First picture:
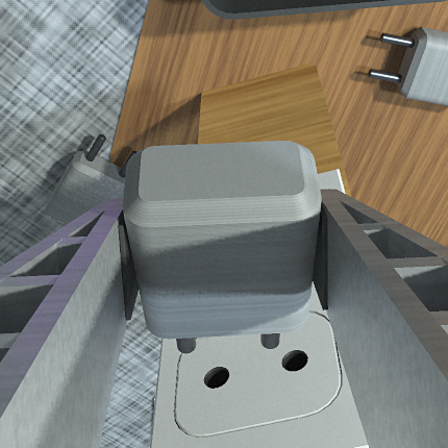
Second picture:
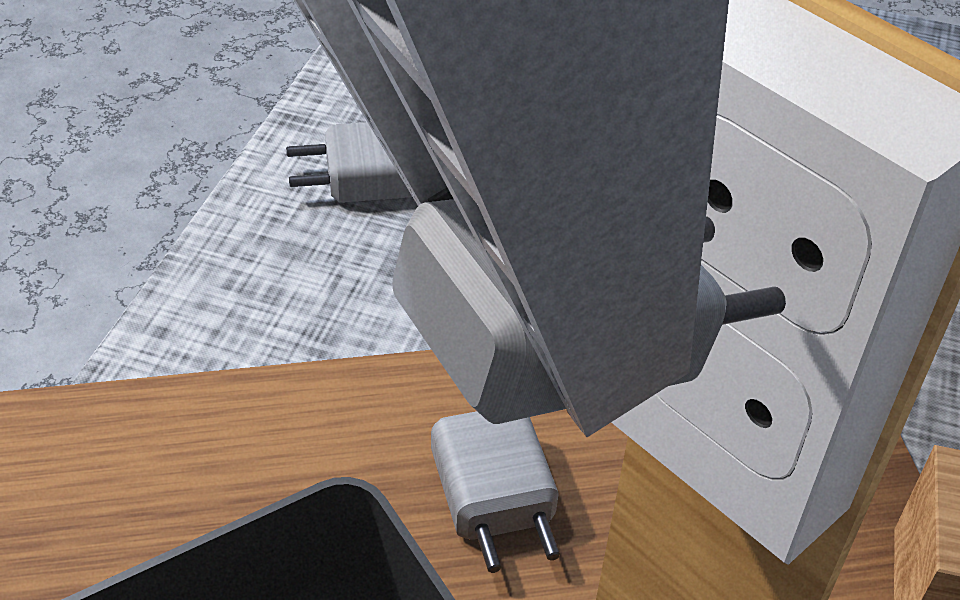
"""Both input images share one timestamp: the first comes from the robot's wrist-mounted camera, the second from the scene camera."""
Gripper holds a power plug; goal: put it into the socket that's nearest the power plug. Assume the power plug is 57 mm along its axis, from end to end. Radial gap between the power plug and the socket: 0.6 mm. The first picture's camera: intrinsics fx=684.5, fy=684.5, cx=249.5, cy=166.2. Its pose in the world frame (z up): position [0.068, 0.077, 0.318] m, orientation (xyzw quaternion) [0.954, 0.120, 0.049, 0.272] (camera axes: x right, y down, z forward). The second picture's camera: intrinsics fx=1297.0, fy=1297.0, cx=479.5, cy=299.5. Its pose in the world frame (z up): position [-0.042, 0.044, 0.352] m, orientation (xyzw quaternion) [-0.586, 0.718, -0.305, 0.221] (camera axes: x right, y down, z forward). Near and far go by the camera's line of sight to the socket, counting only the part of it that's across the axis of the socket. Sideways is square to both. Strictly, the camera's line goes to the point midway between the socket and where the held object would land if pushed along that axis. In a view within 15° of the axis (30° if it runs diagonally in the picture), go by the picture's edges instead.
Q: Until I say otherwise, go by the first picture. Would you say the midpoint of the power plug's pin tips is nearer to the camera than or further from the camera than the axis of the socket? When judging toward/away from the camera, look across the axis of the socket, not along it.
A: further
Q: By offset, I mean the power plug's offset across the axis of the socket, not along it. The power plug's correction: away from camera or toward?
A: Toward the camera.
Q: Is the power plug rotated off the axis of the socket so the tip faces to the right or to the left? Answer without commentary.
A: left
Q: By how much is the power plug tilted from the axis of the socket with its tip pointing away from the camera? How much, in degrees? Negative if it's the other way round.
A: 17
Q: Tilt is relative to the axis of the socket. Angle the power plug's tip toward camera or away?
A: toward
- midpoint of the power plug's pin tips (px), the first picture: (228, 343)
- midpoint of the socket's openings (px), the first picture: (255, 369)
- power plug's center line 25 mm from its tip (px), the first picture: (225, 279)
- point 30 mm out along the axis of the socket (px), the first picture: (218, 275)
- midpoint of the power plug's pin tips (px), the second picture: (742, 263)
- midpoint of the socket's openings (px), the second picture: (761, 224)
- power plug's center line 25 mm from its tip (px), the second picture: (619, 283)
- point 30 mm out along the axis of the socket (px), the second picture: (641, 308)
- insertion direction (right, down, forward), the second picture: [0.73, -0.47, 0.50]
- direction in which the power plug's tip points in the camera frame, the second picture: [0.85, -0.14, 0.50]
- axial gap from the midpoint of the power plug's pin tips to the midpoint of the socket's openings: 9.7 mm
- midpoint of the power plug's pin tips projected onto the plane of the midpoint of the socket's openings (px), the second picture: (779, 237)
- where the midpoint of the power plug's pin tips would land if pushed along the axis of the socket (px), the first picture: (240, 371)
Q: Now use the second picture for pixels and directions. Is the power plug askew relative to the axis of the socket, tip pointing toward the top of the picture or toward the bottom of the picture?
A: down
